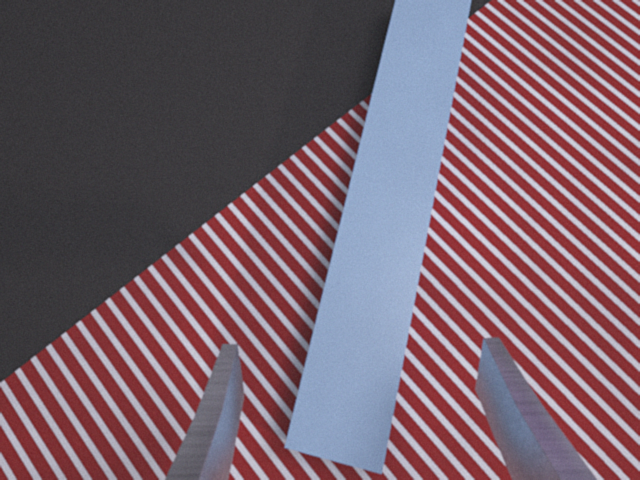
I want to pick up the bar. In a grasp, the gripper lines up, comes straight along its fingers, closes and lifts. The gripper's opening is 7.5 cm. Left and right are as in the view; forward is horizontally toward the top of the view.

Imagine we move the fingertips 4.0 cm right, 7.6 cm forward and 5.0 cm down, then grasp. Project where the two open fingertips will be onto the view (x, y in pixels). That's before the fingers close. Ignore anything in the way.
(353, 204) and (515, 200)

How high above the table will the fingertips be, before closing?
1.4 cm

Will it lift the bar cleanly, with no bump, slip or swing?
No.

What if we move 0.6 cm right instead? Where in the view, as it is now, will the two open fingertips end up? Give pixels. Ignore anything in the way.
(260, 370) and (499, 364)

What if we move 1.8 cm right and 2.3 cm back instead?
(297, 450) and (548, 444)

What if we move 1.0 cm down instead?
(246, 371) and (469, 365)
